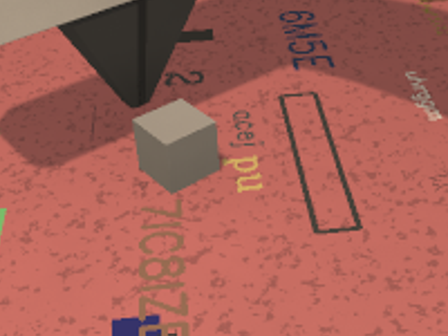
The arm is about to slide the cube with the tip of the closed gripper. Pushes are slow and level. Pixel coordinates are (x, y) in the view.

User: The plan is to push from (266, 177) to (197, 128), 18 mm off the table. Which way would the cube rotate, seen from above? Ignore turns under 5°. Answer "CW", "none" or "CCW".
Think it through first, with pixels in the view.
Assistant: In the view, it goes mostly left.
The center of mass is at (176, 145). Projected to the push's height, it's at (175, 136).
The push's line passes above the center of mass.
Pushing left, above the center of mass, turns it counterclockwise.
Answer: CCW
